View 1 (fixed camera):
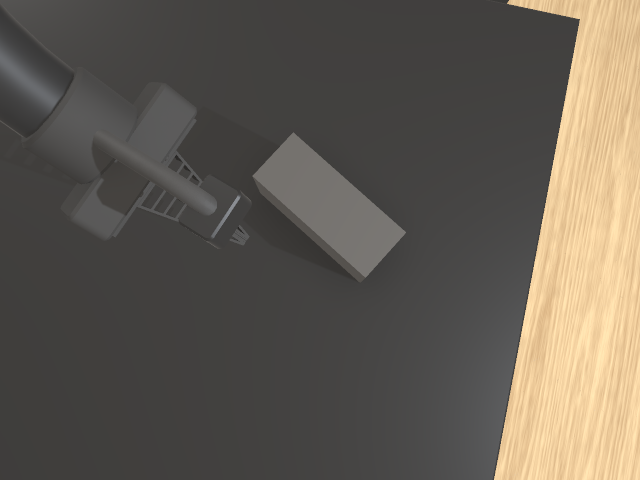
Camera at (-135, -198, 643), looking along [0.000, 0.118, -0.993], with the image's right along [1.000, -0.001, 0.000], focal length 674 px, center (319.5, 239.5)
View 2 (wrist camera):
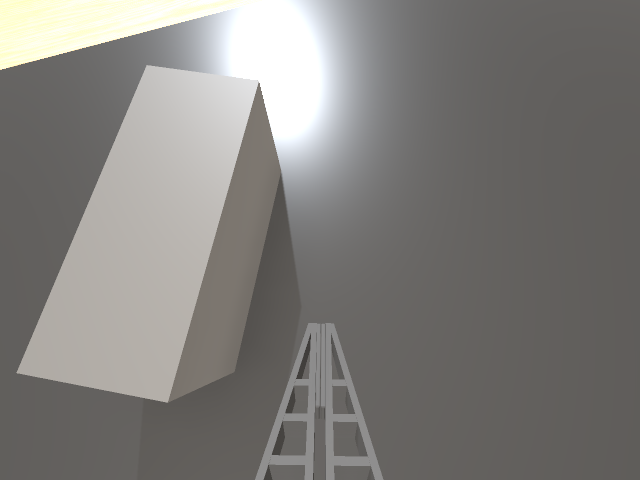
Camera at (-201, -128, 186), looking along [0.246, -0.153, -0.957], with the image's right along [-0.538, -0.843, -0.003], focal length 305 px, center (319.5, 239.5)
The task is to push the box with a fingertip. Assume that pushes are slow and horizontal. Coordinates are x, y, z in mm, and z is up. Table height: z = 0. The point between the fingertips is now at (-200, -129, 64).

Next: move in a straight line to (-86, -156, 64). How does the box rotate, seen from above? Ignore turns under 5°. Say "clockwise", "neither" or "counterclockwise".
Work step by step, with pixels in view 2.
The push goes from (321, 329) to (241, 94).
In view 2, it goes mostly up.
The center of mass is at (195, 236). Projected to the push's height, it's at (172, 218).
The push's line passes right of the center of mass.
Pushing up, right of the center of mass, turns it counterclockwise.
Answer: counterclockwise
